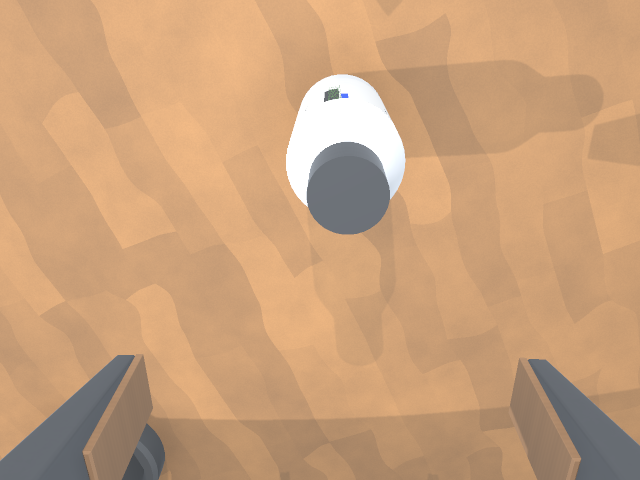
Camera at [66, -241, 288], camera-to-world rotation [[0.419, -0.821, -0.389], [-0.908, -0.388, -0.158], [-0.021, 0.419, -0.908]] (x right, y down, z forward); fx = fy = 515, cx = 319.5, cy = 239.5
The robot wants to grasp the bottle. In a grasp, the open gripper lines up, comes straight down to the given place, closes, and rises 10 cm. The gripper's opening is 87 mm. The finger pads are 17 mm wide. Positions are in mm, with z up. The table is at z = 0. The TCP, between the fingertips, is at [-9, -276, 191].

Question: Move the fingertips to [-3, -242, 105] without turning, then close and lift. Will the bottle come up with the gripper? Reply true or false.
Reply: false

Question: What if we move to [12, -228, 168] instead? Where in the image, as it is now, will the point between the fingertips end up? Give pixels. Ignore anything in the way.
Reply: [192, 194]

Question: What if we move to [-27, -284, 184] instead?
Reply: [330, 422]
